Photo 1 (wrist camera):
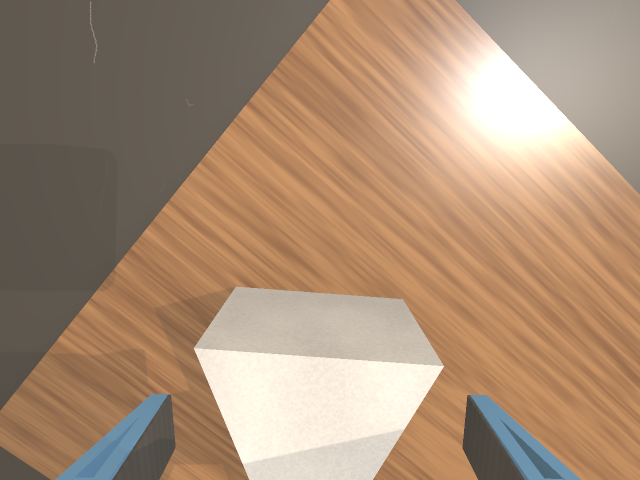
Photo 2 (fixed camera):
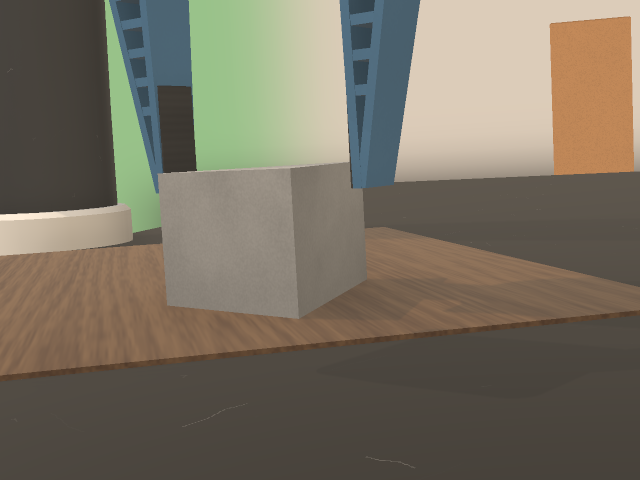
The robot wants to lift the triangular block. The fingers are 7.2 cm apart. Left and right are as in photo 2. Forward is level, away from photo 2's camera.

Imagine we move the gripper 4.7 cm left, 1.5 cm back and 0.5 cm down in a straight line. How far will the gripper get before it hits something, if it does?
About 1.8 cm
